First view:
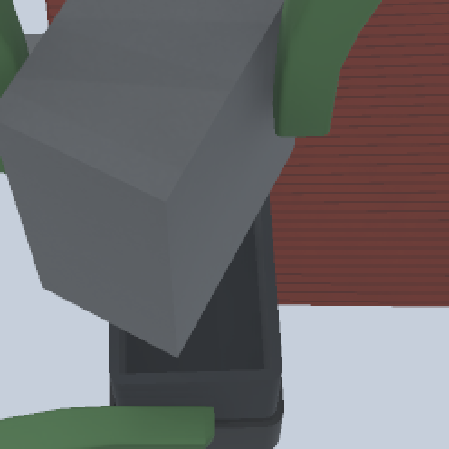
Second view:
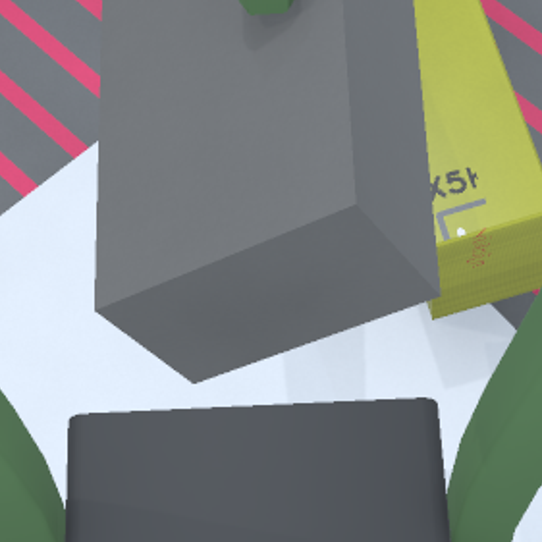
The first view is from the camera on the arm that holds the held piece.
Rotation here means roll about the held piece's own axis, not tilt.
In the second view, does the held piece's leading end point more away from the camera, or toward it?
toward
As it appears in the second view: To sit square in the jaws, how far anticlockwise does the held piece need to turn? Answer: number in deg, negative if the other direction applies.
-30.2
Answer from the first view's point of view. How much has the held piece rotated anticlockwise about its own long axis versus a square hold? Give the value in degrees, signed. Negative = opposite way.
-30.2
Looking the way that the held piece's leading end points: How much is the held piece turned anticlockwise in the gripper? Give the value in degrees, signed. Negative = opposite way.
-30.2
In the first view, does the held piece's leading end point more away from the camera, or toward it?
away
